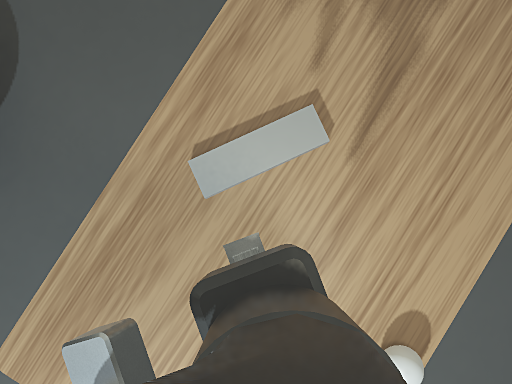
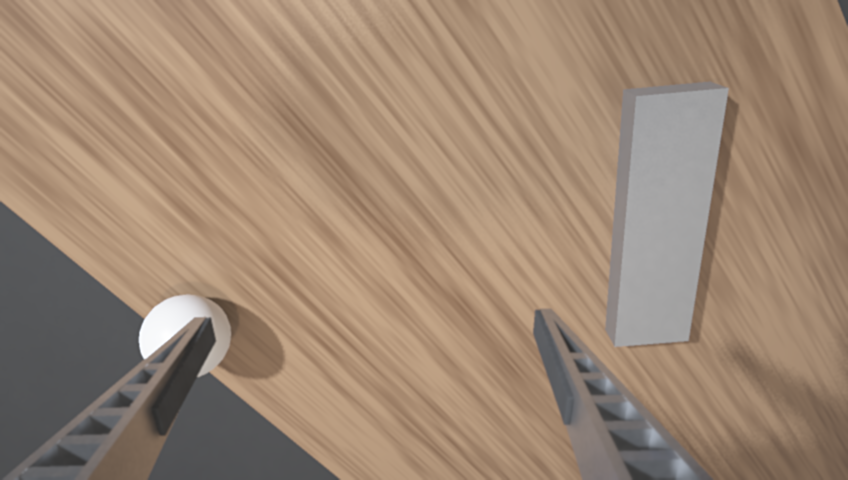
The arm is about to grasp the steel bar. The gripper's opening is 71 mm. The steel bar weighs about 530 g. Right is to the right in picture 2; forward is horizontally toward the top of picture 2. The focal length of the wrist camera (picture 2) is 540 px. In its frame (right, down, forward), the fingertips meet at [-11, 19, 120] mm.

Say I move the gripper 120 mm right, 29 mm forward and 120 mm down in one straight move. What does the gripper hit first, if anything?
Nothing
